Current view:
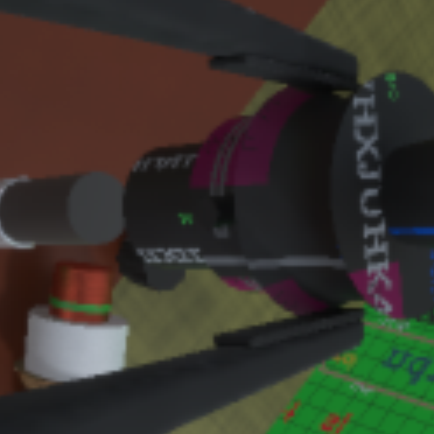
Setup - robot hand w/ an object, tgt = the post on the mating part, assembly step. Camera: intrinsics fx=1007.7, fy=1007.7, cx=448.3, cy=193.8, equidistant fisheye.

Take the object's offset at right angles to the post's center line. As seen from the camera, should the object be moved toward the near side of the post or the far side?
far

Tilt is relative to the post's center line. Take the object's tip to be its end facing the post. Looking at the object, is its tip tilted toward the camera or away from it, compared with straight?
toward
